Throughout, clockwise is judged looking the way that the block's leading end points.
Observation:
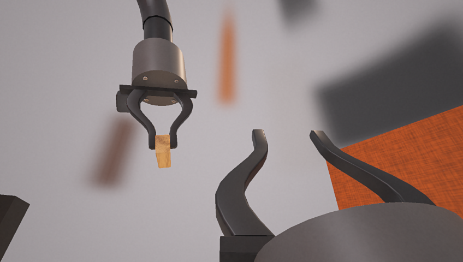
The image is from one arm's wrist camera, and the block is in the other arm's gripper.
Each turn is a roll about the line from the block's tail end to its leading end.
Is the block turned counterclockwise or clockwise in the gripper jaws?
clockwise
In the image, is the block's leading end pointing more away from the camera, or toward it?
toward
